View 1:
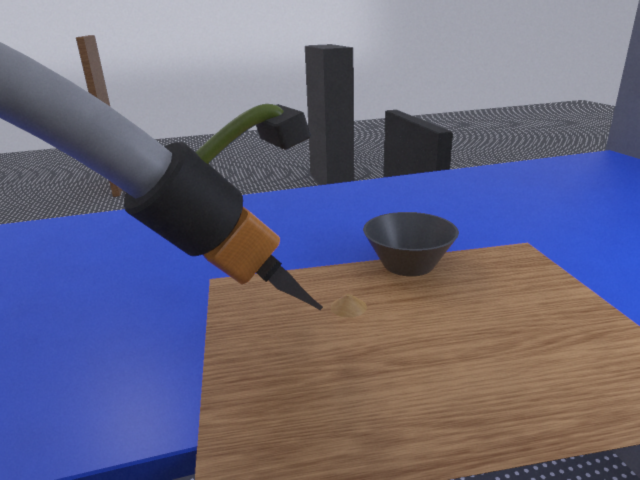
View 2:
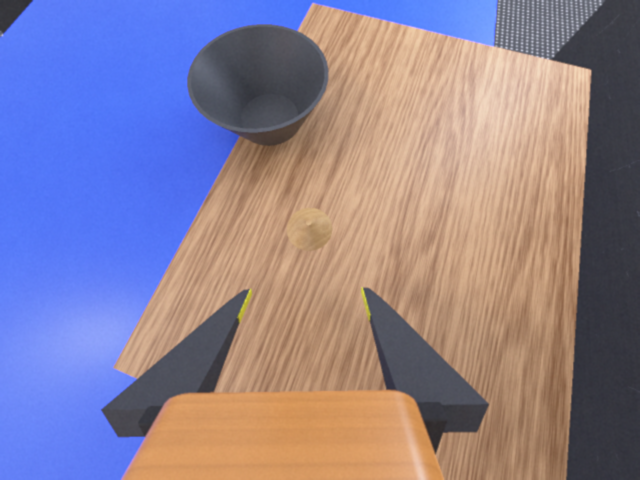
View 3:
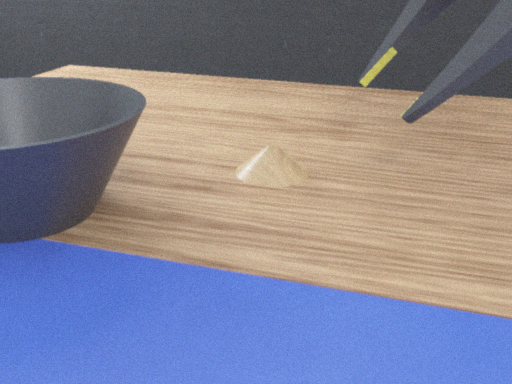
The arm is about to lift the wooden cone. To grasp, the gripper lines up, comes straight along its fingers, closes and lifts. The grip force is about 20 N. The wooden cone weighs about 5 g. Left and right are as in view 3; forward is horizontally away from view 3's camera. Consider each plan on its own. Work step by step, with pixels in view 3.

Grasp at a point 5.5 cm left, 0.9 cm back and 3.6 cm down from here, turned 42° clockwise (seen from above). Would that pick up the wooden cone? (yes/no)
Open fingertips: (235, 186) and (312, 148)
Their height above the table: 0.6 cm
Way in: clear.
The fingers overlap it by 0.6 cm from their tips.
They meet a corner or a slope.
That's too steep for friction to hold.
Answer: no

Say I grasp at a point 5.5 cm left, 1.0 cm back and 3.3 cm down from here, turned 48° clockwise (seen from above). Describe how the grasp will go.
Open fingertips: (231, 180) and (319, 146)
Their height above the table: 0.8 cm
Way in: clear.
The fingers overlap it by 0.4 cm from their tips.
They meet a corner or a slope.
That's too steep for friction to hold.
Answer: It slips out as the fingers close.
